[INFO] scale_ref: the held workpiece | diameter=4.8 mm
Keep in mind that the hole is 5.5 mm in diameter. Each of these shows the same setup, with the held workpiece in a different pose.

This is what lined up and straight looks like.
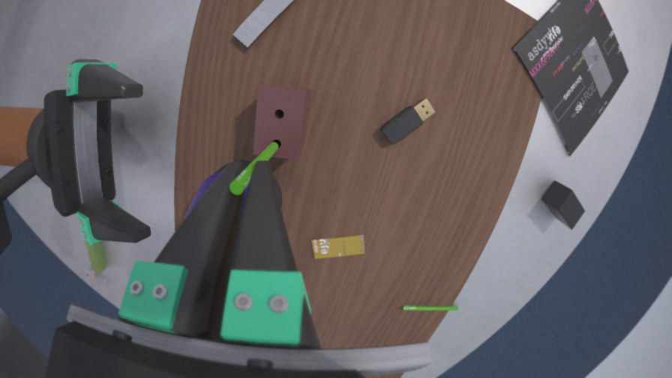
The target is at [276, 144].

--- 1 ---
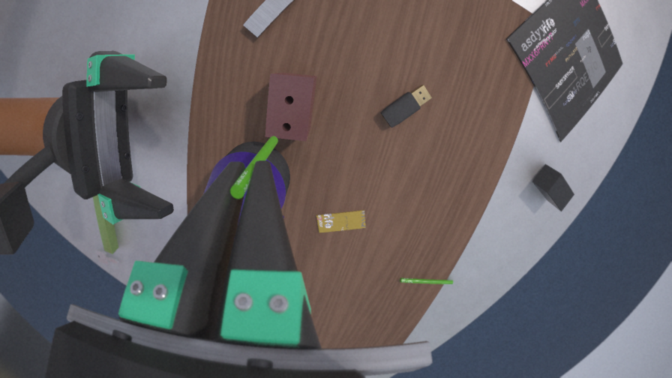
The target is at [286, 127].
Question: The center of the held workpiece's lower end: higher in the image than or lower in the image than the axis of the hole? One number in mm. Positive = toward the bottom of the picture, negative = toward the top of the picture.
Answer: 1.7
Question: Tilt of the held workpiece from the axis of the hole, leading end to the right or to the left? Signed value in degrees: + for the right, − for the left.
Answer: 0
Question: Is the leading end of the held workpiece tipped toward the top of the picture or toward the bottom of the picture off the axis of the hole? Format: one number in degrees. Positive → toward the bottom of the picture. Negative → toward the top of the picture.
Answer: 0
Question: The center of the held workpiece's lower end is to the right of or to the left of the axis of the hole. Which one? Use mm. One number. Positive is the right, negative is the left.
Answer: -3.3
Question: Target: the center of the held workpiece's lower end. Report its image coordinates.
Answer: [273, 140]
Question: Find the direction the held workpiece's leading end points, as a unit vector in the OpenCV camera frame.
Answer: [-0.02, -0.42, 0.91]

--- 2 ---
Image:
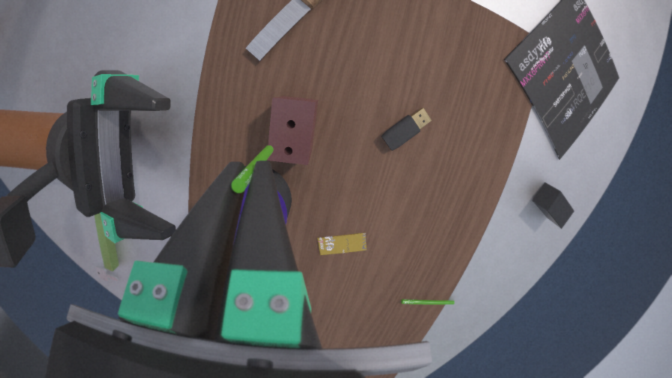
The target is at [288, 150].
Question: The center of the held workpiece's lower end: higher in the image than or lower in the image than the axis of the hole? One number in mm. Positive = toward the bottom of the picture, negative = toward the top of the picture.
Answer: -6.4
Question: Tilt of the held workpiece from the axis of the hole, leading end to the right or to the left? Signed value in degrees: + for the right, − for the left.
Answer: -3
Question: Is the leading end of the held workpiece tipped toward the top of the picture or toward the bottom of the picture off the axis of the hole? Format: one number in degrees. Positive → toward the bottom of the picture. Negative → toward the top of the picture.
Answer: 2
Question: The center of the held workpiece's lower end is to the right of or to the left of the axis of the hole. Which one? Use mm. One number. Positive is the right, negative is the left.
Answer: -6.9
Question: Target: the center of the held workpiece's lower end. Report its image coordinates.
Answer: [269, 149]
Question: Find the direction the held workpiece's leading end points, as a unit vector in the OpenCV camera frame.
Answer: [-0.08, -0.32, 0.94]

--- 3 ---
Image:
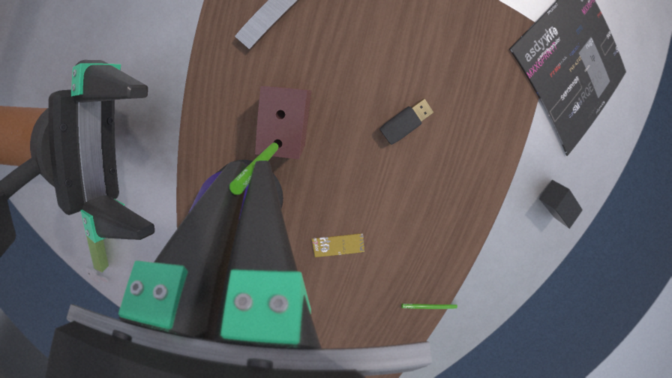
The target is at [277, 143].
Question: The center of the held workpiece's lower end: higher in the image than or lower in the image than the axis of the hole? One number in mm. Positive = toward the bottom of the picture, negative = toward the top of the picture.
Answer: -0.2
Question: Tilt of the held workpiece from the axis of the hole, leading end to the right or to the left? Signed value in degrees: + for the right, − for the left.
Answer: 0
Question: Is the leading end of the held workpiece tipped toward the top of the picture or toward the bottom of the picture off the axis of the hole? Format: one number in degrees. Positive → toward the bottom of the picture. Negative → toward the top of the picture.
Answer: 0
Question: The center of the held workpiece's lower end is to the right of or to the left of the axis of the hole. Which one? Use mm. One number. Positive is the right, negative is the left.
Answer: 0.0
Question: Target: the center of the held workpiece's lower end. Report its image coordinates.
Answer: [274, 147]
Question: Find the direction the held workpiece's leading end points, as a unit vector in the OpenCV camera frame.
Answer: [-0.02, -0.35, 0.94]

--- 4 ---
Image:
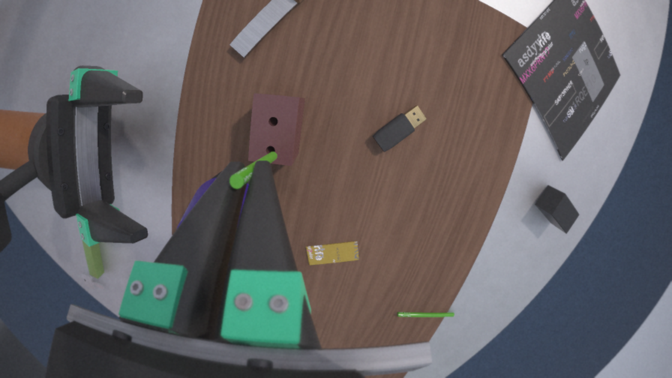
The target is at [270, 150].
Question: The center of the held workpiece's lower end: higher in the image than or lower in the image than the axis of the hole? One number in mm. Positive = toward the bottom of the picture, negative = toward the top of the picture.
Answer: 1.3
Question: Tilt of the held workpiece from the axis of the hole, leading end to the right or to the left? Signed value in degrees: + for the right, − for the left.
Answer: -1
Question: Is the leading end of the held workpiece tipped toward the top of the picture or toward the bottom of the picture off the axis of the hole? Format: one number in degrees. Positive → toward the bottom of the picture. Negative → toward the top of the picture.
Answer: 4
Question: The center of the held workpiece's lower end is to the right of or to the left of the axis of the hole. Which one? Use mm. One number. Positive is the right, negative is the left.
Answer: 3.5
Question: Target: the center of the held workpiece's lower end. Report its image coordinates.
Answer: [272, 156]
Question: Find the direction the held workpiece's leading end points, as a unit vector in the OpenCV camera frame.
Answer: [-0.04, -0.24, 0.97]

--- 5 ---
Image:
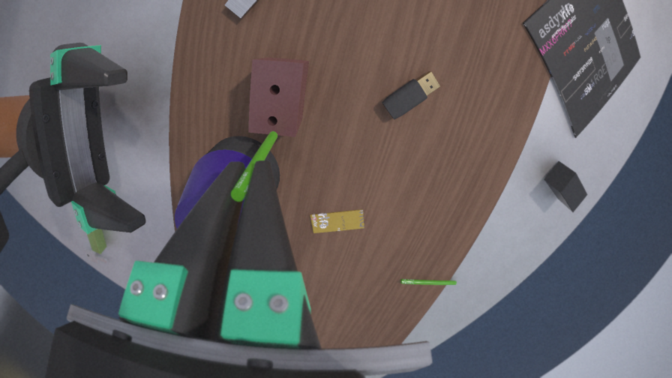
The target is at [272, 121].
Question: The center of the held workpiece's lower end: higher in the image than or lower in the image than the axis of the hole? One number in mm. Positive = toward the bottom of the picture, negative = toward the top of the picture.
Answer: 7.4
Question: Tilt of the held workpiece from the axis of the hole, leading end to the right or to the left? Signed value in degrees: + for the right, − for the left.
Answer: 0
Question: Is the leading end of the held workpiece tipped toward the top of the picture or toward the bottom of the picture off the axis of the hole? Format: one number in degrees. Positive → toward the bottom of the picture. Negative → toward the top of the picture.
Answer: 0
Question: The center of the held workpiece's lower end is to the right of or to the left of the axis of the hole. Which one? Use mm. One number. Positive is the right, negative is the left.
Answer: 0.5
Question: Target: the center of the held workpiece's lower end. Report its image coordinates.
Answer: [273, 135]
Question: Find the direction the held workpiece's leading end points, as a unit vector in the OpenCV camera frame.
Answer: [-0.02, -0.48, 0.88]

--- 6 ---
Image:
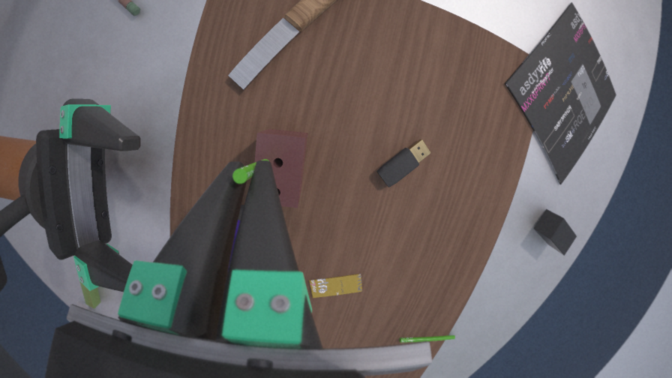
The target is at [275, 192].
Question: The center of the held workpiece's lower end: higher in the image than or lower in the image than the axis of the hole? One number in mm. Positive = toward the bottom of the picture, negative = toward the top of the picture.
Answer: -16.9
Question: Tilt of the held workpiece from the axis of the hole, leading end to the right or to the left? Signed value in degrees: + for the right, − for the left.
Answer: -3
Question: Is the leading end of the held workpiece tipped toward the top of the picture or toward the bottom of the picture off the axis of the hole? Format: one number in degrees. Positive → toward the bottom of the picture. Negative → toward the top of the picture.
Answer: 7
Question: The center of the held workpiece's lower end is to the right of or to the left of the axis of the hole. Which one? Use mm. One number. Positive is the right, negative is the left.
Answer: -4.8
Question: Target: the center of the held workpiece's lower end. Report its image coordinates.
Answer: [265, 163]
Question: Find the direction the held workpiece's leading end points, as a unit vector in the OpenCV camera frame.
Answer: [-0.13, -0.16, 0.98]

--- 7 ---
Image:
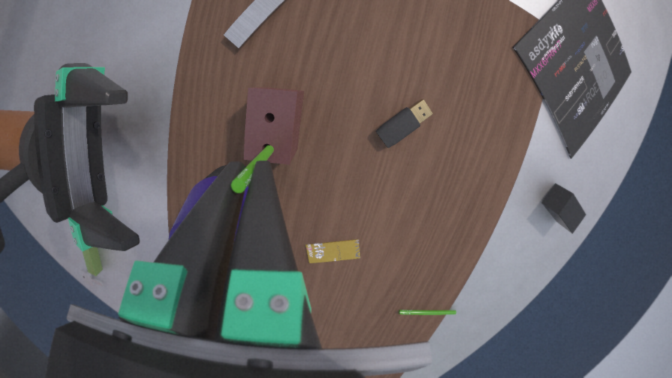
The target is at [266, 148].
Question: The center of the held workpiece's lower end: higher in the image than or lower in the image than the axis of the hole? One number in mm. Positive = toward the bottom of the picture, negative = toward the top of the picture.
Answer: 0.5
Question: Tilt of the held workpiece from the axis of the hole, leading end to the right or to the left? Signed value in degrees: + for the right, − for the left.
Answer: -3
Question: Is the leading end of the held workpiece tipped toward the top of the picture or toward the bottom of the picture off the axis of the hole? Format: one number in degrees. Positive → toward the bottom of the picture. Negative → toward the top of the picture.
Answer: 3
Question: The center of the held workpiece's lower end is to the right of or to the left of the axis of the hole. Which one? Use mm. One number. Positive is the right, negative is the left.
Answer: 1.6
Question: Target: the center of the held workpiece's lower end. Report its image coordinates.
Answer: [269, 149]
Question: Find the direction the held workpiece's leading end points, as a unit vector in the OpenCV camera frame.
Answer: [-0.07, -0.32, 0.94]
